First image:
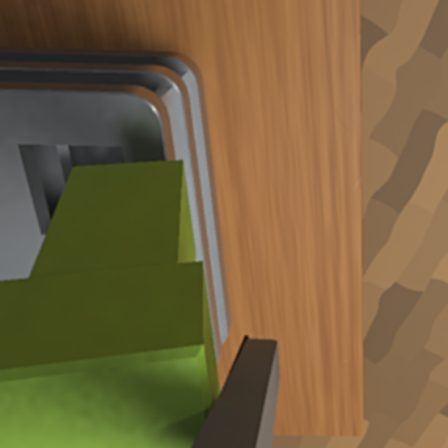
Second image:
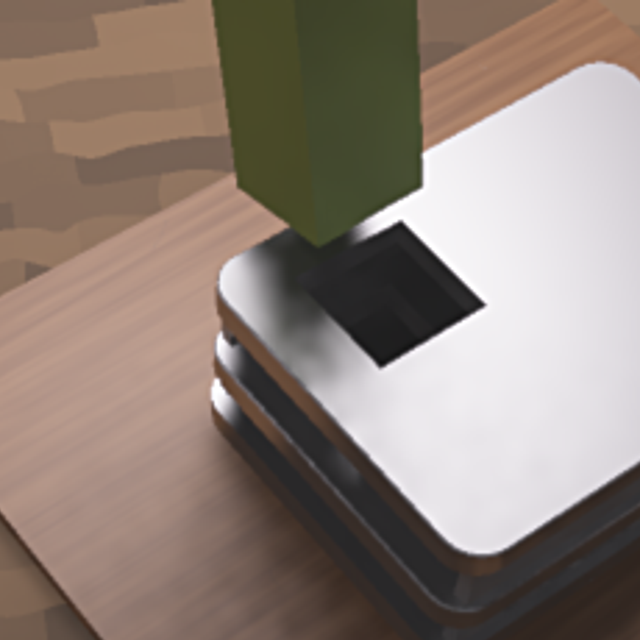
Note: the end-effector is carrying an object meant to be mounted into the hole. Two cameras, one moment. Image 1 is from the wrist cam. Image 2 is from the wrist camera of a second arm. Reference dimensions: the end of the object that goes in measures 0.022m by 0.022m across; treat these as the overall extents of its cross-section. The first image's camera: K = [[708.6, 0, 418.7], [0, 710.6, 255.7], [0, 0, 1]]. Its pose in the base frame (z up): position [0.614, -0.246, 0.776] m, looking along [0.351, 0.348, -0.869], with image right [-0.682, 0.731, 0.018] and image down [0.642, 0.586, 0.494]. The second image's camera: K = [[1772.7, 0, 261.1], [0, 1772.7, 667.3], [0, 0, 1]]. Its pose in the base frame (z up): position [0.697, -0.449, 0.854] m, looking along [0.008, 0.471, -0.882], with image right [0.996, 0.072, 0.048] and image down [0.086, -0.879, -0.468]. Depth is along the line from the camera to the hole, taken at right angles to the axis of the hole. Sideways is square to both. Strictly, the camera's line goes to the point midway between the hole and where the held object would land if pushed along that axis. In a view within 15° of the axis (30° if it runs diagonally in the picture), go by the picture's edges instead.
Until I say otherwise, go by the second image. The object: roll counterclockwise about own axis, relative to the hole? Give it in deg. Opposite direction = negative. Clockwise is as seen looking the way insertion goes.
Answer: 0
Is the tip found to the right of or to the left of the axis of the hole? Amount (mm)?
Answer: 12.4 mm left
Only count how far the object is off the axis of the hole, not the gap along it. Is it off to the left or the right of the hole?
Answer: left
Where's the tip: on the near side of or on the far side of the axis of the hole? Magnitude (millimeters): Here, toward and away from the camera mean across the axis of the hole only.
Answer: 11.2 mm to the far side
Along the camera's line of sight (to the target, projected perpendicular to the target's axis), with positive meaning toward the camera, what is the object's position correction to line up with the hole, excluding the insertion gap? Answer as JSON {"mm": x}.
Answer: {"mm": 11.2}
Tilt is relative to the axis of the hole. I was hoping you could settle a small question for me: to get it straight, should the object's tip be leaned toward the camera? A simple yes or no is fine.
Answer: No
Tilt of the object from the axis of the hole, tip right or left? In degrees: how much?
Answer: 10° right
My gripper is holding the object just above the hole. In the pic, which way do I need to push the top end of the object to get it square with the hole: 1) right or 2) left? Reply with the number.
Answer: 1
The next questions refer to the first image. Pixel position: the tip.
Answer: (137, 210)
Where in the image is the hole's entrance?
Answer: (80, 192)
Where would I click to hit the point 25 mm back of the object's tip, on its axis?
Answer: (127, 266)
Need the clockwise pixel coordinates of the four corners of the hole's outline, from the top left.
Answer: (17, 144), (121, 146), (138, 237), (41, 235)
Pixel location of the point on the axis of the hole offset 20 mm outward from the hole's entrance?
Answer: (41, 232)
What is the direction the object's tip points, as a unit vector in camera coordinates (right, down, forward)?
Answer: [-0.26, -0.48, 0.84]
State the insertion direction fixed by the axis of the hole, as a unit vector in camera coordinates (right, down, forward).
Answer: [-0.02, -0.49, 0.87]
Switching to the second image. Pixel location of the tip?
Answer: (330, 187)
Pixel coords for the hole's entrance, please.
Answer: (391, 292)
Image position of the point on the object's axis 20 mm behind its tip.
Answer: (320, 79)
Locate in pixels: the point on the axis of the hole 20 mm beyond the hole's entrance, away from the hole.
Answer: (405, 208)
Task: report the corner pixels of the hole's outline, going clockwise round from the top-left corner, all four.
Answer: (294, 278), (401, 218), (488, 306), (380, 369)
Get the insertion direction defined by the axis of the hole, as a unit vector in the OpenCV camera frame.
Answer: [-0.05, 0.47, 0.88]
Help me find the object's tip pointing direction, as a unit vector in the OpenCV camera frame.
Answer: [0.10, 0.63, 0.77]
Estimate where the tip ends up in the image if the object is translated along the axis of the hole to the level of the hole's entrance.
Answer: (325, 231)
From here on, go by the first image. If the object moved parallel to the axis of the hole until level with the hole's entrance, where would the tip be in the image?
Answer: (152, 190)
